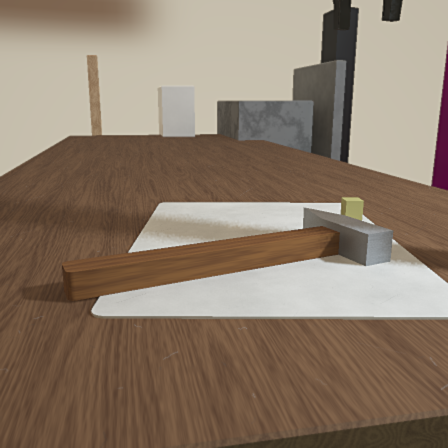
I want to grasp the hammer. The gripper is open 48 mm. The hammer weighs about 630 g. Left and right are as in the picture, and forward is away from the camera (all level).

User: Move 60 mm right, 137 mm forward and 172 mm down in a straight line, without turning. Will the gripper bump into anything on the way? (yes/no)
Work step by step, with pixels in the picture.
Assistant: Path of the gripper's tip: (364, 25) to (370, 193)
Height above the table: 200 mm to 28 mm
Nothing is in the way.
Answer: no
